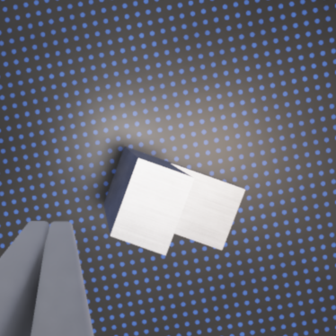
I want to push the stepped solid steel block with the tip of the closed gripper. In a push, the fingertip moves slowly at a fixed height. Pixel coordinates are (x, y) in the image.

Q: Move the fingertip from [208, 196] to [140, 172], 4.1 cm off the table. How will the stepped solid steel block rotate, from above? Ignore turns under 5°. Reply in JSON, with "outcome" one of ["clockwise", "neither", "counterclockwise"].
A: {"outcome": "counterclockwise"}
